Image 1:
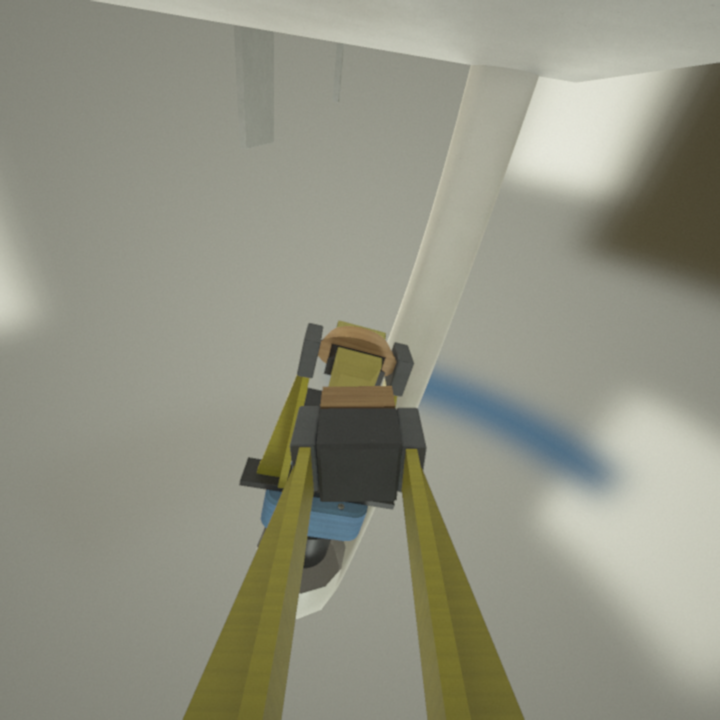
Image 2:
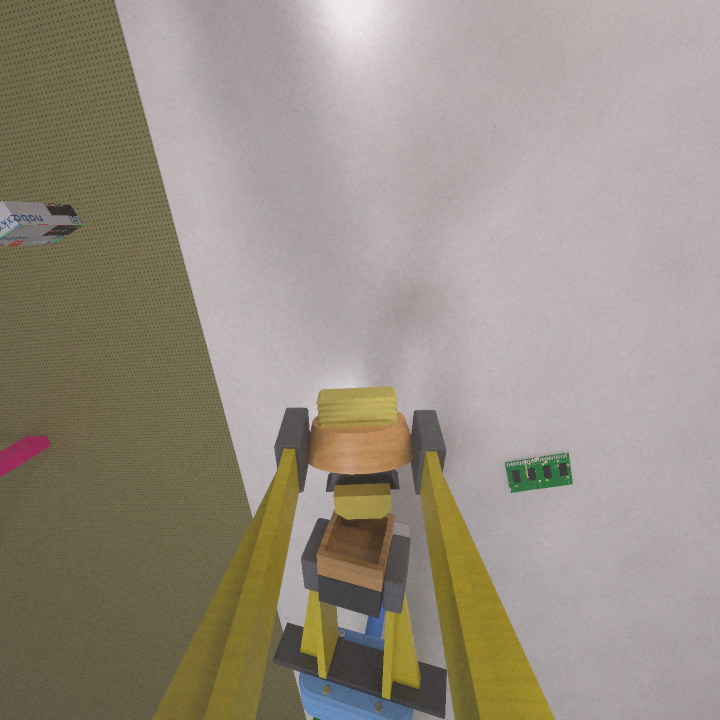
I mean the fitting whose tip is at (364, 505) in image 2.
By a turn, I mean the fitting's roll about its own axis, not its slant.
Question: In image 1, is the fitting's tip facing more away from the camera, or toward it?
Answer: toward

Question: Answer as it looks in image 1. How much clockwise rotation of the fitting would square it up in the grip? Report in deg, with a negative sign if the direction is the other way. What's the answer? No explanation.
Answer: 0.1
